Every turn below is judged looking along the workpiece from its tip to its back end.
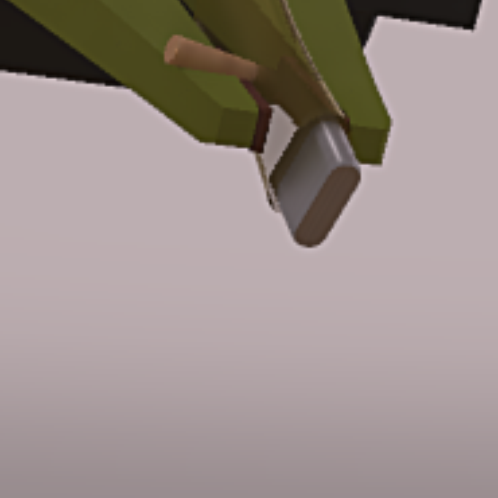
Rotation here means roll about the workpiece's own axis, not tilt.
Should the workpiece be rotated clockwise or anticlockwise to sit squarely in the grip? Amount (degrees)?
anticlockwise, 12°
